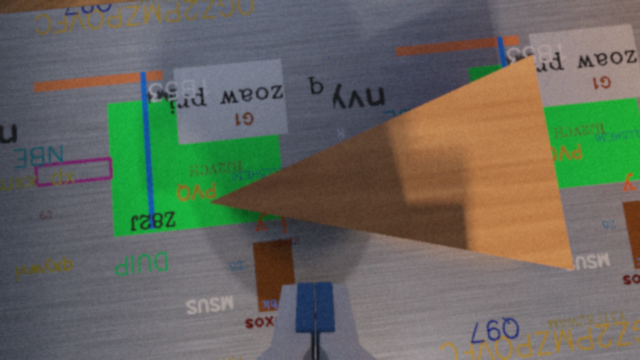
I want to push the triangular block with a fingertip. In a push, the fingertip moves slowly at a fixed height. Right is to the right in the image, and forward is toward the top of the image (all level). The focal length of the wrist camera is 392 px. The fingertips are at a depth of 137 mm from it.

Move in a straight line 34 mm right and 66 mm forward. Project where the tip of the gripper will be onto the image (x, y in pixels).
(407, 116)

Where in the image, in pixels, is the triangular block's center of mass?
(427, 178)

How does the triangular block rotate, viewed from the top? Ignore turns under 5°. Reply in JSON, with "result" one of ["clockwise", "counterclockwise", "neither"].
{"result": "clockwise"}

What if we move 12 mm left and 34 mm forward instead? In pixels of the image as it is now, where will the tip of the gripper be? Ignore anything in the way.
(281, 203)

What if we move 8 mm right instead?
(338, 300)
